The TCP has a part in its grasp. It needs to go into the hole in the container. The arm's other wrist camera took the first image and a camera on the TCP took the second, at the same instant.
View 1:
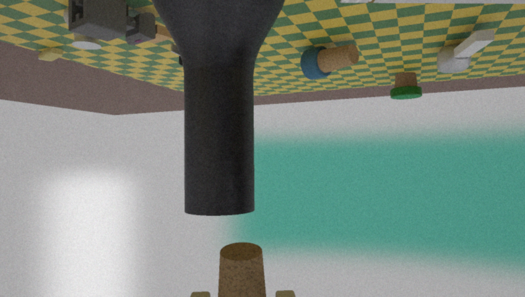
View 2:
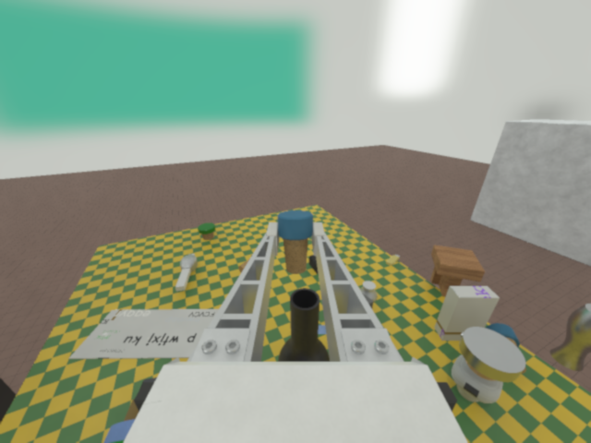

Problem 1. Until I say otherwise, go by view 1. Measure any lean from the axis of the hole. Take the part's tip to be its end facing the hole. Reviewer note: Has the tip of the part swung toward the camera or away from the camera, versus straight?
The tip has swung 11° toward the camera.
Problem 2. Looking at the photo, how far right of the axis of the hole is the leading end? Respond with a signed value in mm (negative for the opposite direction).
7.3
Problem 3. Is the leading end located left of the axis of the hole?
no
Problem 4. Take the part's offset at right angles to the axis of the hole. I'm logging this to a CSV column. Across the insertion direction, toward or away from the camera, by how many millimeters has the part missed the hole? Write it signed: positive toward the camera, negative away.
-13.9
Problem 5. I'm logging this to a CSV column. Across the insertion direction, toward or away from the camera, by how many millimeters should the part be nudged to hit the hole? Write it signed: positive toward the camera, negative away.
13.9
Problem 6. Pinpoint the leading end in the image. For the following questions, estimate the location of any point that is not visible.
[241, 250]
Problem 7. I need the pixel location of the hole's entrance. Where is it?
[219, 210]
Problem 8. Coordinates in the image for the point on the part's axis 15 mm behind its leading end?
[241, 288]
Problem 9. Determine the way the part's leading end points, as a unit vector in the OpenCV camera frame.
[-0.01, -0.99, -0.16]
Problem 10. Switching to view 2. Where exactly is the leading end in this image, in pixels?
[296, 269]
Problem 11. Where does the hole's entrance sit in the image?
[304, 298]
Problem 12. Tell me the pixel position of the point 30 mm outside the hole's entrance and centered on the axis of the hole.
[305, 267]
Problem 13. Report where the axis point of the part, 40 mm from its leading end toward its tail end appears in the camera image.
[295, 220]
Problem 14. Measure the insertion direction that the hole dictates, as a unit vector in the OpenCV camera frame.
[0.01, 0.90, 0.44]
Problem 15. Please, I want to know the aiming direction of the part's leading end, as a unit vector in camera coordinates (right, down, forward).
[0.02, 0.96, 0.26]
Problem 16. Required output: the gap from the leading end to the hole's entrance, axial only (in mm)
17.1 mm
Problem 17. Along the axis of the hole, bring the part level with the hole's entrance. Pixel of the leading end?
[296, 285]
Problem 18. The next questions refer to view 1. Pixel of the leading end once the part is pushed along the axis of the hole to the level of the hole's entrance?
[240, 204]
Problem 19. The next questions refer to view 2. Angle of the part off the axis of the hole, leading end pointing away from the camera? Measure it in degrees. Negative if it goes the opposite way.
-11
